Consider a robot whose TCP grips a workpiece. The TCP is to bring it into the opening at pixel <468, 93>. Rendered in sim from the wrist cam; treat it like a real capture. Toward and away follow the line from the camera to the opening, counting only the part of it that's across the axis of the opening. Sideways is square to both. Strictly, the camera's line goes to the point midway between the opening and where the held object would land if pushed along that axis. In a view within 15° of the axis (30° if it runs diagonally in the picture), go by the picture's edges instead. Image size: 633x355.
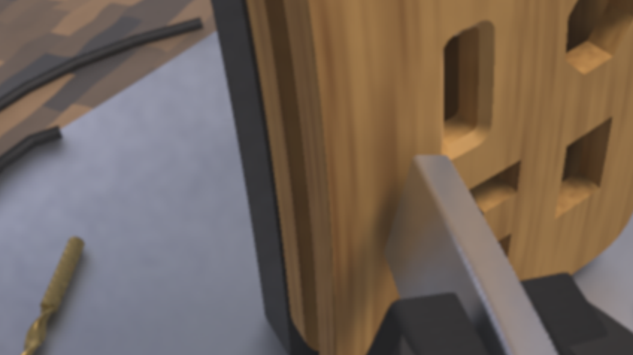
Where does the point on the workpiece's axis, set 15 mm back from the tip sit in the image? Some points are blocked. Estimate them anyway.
[439, 258]

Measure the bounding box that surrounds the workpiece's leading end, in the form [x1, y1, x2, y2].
[385, 156, 445, 251]

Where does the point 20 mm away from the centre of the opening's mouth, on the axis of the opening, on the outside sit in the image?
[542, 151]

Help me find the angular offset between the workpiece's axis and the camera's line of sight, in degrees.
41°

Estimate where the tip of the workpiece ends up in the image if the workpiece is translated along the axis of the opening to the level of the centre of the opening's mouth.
[405, 195]

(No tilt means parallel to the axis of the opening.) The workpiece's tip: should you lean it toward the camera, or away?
toward

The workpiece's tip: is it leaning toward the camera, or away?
away

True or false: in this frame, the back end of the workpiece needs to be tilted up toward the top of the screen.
True

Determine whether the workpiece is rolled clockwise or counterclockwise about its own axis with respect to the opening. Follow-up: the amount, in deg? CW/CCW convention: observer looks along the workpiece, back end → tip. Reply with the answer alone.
clockwise, 18°

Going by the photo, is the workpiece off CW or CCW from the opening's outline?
It's off 18° CW.
